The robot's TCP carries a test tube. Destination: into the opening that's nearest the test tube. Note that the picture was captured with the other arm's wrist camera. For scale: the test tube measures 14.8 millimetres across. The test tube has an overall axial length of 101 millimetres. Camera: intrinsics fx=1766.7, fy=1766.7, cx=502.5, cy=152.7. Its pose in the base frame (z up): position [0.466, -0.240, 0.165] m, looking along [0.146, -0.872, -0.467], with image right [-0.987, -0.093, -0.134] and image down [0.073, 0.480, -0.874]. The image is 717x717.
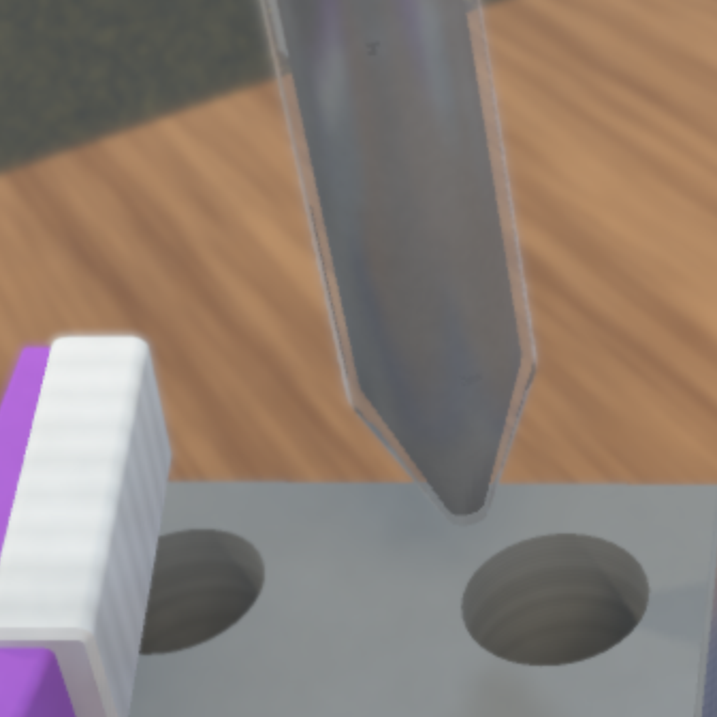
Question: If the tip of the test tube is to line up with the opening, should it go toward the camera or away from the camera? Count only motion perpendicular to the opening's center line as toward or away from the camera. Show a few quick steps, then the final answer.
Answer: Bottom at (466, 510), opening at (554, 596)
Gap along the axis ≈ 9.6 mm
Pushed straight in, it lands at (483, 602)
Its miss has a component of 7.4 px away from the camera
Scale that way ≈ 8.41 px/mm
Offset = 7.4 / 8.41 = 0.9 mm
Answer: Toward
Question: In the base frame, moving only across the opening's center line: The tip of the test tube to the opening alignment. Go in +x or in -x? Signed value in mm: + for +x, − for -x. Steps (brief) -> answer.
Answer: Move right ≈ 5.8 mm, along [-0.98, -0.20, 0.00]
Move away from the camera ≈ -0.9 mm, along [0.20, -0.98, 0.00]
x: 5.8 × -0.98 + -0.9 × 0.2 = -5.9 mm
Answer: -5.9
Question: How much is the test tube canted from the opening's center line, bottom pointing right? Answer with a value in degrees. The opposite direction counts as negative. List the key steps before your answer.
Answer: Bottom at (466, 510)
30 mm back along its center line: (405, 182)
If it were straight, that would be at (406, 183)
The difference has a component of 1.4 px left
At about 13.99 px/mm, that's 1.4 / 13.99 = 0.1 mm
Its upper end leans asin(0.1 / 30) = 0° that way
Answer: 0
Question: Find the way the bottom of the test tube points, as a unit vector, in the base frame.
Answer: [0.00, 0.01, -1.00]
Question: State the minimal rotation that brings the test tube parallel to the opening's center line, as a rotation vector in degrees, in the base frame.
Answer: [0, 0, 0]
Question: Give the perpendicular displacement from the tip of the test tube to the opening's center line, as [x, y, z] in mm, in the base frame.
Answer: [-5.9, -0.3, 0.0]
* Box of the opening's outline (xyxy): [461, 534, 649, 665]
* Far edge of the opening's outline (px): (542, 535)
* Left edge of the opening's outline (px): (461, 613)
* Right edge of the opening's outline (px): (647, 580)
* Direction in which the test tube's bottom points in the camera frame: [0.14, 0.88, 0.46]
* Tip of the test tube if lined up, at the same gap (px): (540, 504)
